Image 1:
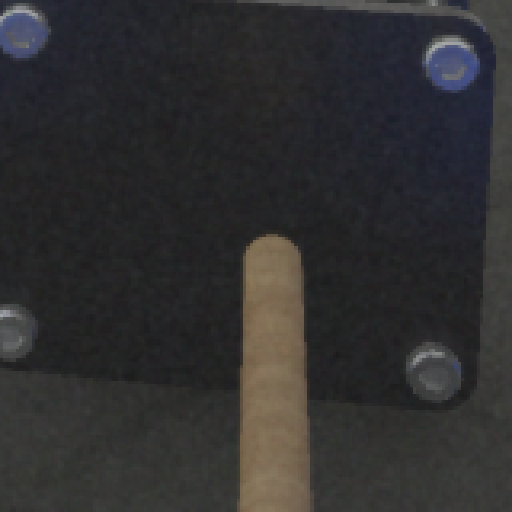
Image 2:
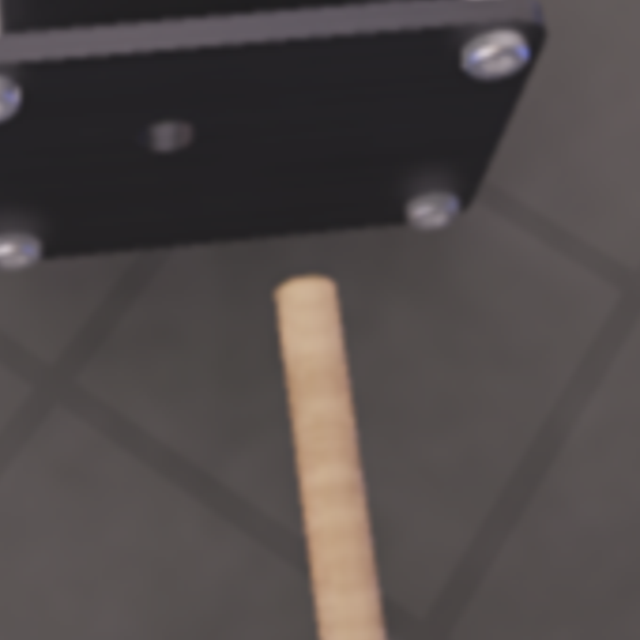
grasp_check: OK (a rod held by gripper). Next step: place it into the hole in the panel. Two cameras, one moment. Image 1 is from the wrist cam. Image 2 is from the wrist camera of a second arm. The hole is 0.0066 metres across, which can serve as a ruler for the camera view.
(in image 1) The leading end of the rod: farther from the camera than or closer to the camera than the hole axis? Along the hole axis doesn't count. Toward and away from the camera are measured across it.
farther
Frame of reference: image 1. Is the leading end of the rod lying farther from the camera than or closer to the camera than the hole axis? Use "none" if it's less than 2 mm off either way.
farther
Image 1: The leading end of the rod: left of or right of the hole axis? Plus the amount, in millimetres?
right, 12.9 mm
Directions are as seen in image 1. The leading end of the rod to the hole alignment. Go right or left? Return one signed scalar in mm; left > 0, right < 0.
12.9
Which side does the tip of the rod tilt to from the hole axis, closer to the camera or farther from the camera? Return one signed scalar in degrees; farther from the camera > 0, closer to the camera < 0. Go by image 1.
-5.0
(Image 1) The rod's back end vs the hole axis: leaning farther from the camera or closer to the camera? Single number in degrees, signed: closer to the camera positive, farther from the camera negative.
-5.0
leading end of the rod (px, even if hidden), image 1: (273, 258)
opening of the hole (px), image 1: (167, 145)
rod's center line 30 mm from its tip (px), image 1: (275, 481)
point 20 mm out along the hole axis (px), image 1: (156, 232)
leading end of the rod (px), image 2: (304, 284)
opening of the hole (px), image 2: (166, 136)
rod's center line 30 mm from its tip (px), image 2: (343, 571)
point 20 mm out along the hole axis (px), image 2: (188, 307)
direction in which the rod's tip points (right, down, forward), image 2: [-0.11, -0.92, 0.36]
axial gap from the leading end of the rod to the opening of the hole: 17.6 mm
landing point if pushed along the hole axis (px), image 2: (281, 139)
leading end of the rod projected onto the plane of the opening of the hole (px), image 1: (270, 178)
